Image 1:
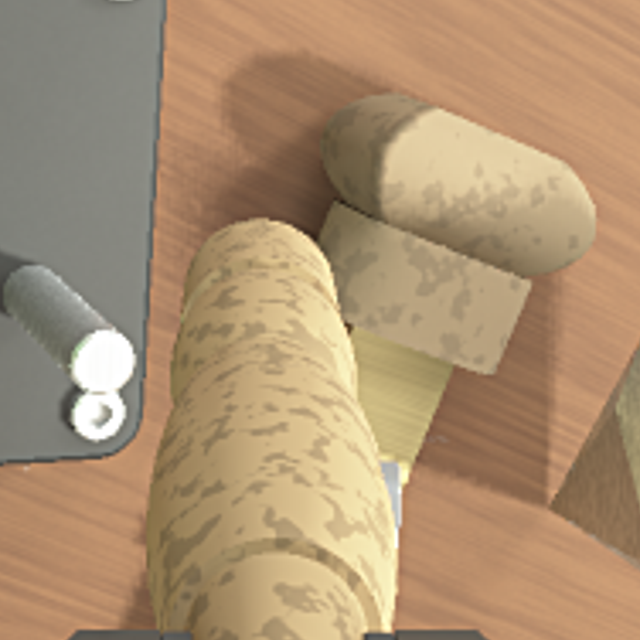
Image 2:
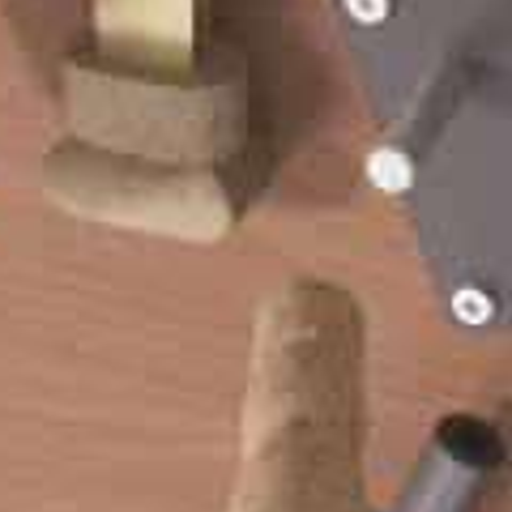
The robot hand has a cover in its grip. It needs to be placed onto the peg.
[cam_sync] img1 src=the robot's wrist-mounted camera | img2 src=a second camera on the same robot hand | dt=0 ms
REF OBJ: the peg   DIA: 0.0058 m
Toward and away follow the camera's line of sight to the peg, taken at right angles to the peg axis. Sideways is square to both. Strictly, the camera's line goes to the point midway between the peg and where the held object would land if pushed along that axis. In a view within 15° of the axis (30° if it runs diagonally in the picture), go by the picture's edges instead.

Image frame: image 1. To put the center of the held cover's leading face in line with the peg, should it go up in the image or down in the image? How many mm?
down, 9.7 mm

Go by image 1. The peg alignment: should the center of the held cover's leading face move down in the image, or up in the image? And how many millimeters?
down, 9.7 mm
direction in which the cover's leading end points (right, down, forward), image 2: [-0.13, -0.42, 0.90]
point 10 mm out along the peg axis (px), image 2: (359, 213)
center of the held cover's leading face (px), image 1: (258, 292)

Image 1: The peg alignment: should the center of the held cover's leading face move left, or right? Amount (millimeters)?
left, 8.3 mm
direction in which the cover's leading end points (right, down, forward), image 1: [0.00, -0.15, 0.99]
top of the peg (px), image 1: (103, 364)
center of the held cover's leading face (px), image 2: (310, 324)
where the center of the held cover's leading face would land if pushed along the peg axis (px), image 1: (193, 247)
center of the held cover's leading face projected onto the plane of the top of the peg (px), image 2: (358, 254)
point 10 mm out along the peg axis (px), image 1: (139, 399)
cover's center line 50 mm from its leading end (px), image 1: (270, 524)
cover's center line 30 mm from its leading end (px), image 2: (303, 460)
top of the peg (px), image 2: (389, 171)
